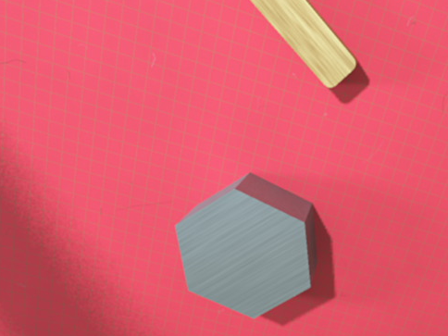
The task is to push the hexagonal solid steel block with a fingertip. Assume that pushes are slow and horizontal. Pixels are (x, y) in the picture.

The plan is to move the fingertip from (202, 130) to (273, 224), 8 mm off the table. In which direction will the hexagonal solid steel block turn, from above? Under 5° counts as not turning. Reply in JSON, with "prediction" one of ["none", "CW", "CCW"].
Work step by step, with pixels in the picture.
In the picture, it goes mostly down.
The center of mass is at (251, 245). Projected to the push's height, it's at (255, 239).
The push's line passes right of the center of mass.
Pushing down, right of the center of mass, turns it clockwise.
Answer: {"prediction": "CW"}
